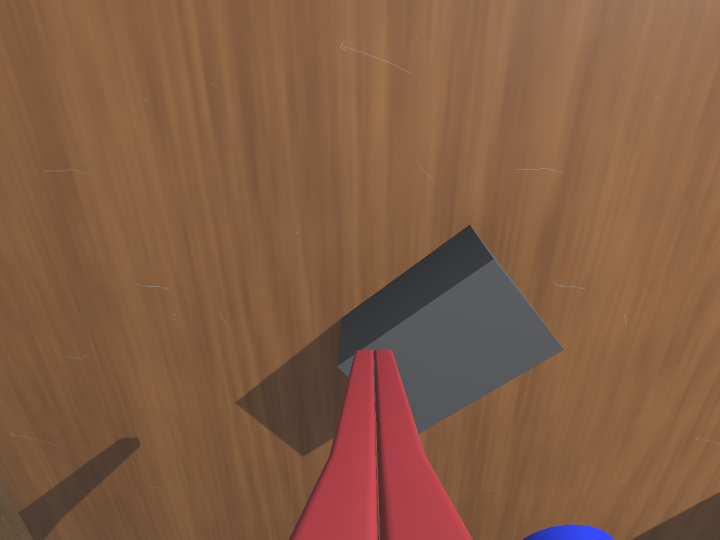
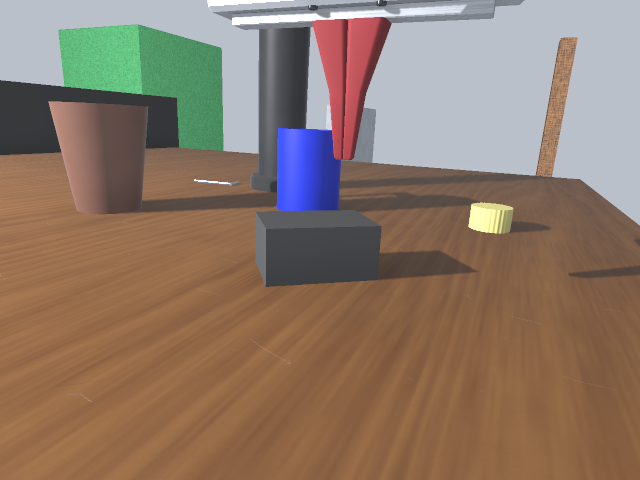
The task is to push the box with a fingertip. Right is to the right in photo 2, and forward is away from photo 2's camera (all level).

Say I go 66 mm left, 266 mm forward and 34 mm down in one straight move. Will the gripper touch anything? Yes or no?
Yes
